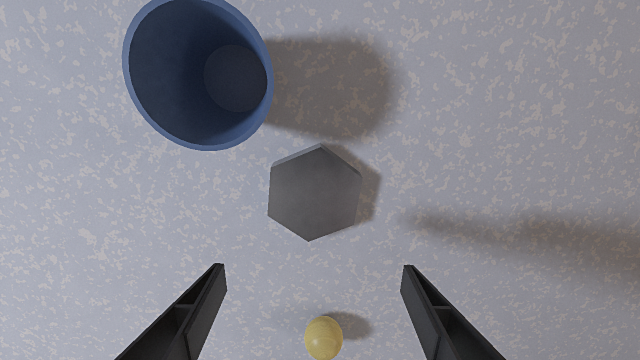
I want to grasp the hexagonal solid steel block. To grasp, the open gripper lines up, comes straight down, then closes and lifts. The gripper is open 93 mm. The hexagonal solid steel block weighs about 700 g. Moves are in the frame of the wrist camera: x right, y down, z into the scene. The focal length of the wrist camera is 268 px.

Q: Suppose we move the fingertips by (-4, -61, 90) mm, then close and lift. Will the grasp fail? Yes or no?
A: No

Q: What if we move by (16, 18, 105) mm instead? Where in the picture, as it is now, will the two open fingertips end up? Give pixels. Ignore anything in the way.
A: (283, 255) and (384, 256)

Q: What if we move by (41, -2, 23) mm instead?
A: (305, 260) and (456, 261)

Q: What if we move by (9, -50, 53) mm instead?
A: (264, 181) and (392, 183)

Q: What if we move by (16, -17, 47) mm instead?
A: (272, 229) and (404, 230)
